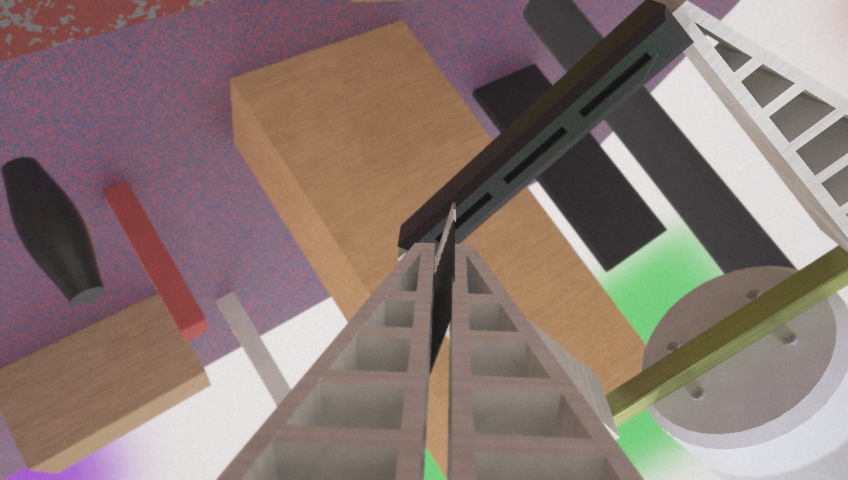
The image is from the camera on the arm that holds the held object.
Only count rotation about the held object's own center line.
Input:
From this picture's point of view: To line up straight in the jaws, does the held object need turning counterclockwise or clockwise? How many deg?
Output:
Counterclockwise, 14 deg
